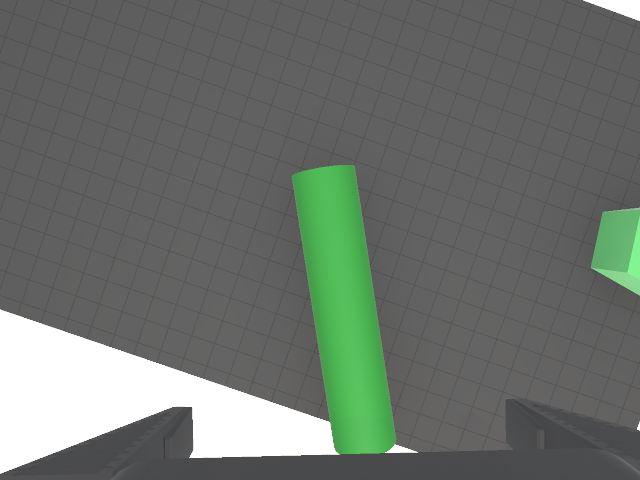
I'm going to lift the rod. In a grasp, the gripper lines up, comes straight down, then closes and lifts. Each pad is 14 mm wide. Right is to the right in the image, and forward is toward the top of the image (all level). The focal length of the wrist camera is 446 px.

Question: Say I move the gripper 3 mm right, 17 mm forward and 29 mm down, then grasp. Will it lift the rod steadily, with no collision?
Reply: No.
